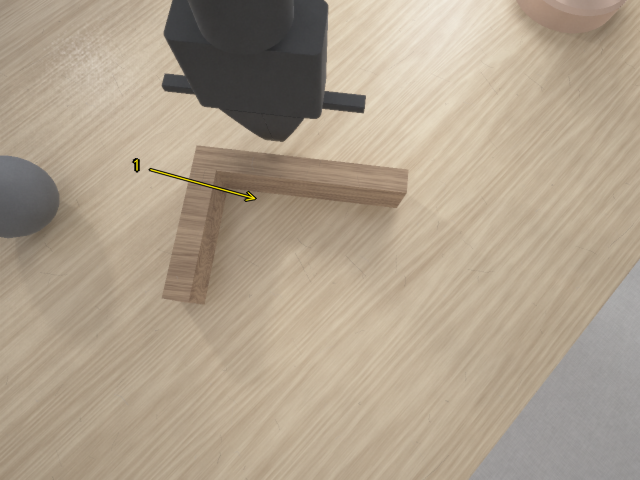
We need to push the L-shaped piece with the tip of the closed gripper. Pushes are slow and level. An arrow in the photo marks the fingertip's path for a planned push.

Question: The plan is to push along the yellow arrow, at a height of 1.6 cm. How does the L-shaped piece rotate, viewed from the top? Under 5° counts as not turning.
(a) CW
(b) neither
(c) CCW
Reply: b
